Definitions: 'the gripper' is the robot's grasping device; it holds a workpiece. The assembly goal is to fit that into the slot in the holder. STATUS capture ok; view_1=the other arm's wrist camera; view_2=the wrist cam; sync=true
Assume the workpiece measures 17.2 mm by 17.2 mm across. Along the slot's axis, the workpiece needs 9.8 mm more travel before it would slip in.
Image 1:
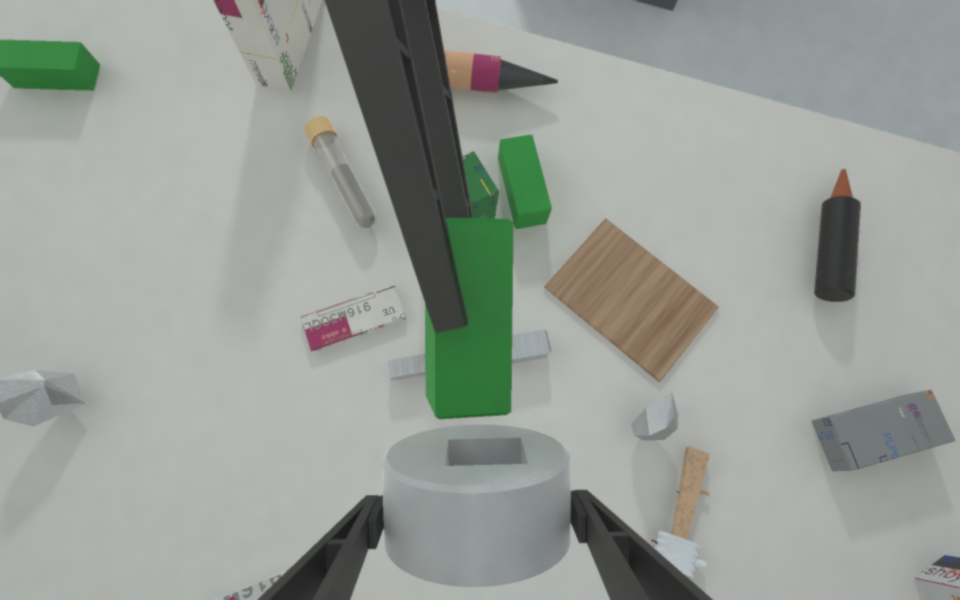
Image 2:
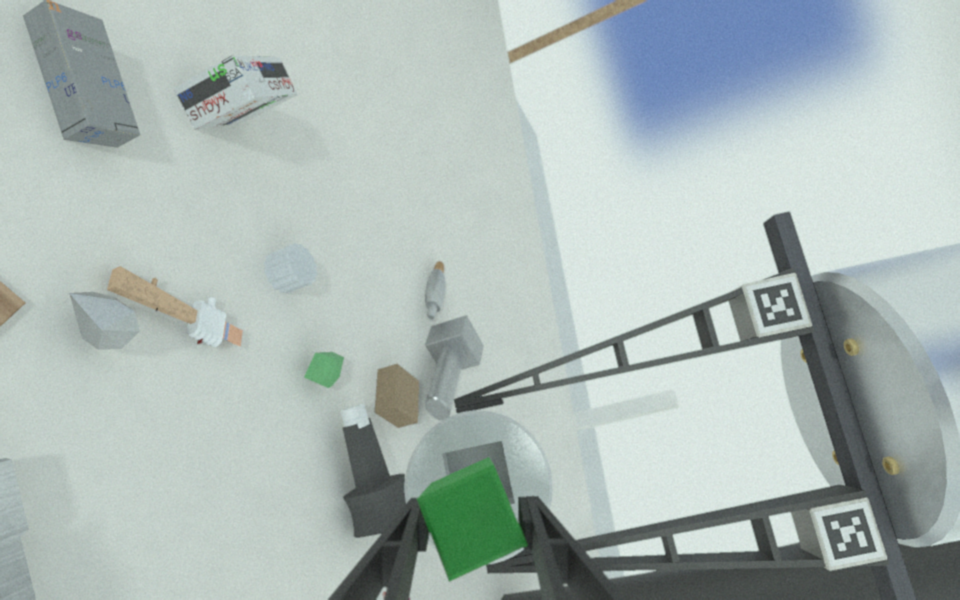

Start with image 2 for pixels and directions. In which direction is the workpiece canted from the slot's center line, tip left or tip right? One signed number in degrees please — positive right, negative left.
-1
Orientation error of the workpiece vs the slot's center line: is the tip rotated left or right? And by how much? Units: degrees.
1 degree left
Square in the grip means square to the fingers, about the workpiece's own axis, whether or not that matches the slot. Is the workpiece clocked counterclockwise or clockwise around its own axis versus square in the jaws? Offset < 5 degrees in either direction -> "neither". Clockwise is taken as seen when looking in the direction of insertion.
counterclockwise
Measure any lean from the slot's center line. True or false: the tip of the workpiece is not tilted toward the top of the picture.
True
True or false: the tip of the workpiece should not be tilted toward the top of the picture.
False
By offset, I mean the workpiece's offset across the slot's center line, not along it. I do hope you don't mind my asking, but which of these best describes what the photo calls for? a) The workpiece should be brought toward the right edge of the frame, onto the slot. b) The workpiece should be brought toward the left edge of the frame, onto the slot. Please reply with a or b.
a
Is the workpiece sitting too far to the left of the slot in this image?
Yes
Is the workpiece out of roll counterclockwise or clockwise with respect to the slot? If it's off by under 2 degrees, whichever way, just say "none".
counterclockwise
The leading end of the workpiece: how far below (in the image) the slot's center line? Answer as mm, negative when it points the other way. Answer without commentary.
4.6
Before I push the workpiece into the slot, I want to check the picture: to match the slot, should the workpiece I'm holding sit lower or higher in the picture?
higher
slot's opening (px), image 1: (485, 450)
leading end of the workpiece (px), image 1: (466, 407)
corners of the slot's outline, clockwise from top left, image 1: (448, 439), (520, 437), (527, 463), (444, 465)
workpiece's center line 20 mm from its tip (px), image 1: (466, 323)
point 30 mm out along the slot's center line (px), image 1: (482, 322)
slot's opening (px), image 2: (478, 478)
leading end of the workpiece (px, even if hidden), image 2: (472, 499)
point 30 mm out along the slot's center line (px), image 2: (475, 491)
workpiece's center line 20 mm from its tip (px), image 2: (472, 508)
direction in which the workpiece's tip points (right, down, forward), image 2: [-0.01, 0.22, 0.97]
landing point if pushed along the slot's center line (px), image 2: (473, 494)
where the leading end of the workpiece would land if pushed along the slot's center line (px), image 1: (467, 447)
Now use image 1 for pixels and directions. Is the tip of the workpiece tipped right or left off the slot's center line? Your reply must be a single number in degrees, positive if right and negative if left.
-1
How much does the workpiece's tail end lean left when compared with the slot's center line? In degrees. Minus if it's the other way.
-1
